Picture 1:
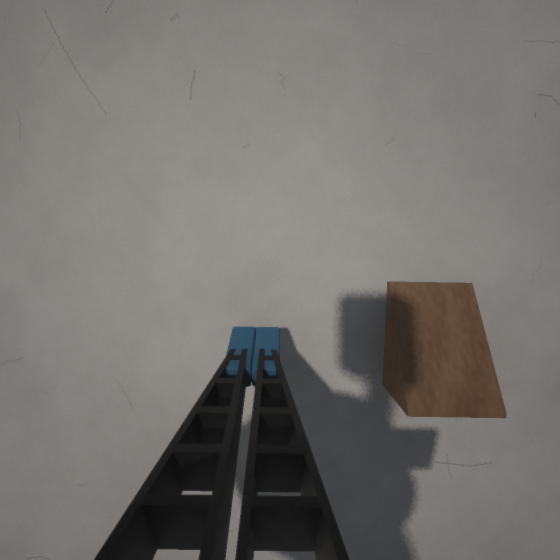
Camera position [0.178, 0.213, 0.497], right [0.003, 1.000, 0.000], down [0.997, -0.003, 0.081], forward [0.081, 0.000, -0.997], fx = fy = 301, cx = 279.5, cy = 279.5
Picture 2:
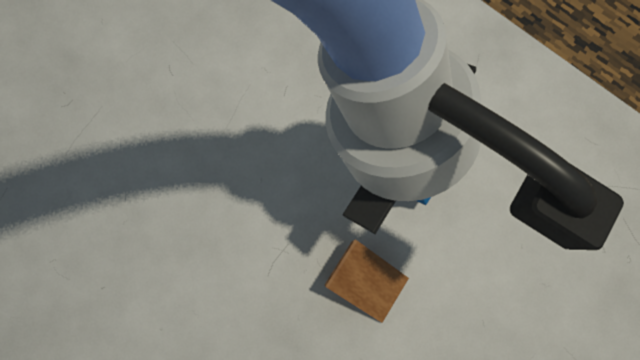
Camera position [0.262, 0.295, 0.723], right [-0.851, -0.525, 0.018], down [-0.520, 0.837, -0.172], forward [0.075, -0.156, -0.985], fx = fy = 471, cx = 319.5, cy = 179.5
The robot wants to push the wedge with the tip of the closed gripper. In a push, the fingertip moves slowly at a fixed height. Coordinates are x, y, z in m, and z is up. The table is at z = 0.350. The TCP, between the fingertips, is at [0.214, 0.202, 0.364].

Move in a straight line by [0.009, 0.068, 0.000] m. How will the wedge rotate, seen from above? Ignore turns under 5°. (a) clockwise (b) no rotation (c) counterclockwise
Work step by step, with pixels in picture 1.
The push goes from [256, 334] to [407, 353].
In picture 1, it goes mostly right.
The center of mass is at [434, 355]. Projected to the push's height, it's at [439, 358].
The push's line passes through the center of mass.
Pushing right, through the center of mass, slides it with almost no turn.
Answer: b
